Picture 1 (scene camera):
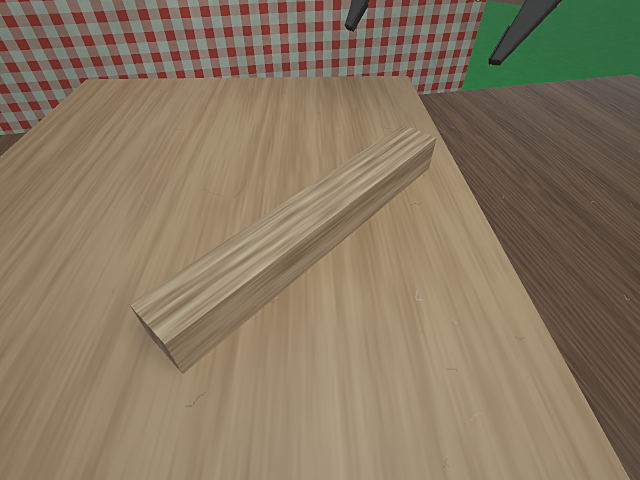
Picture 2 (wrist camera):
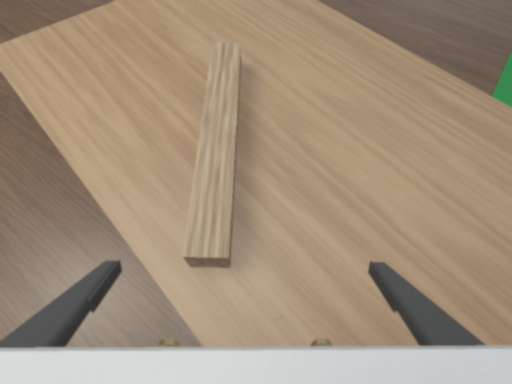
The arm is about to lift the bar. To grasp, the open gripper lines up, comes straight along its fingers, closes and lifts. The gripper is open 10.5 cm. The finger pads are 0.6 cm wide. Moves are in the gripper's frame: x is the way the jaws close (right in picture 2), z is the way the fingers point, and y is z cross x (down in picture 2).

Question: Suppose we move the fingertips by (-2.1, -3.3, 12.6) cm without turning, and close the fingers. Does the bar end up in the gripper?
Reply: Yes.

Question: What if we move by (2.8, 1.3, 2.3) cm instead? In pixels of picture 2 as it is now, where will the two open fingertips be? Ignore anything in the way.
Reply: (199, 258) and (399, 259)
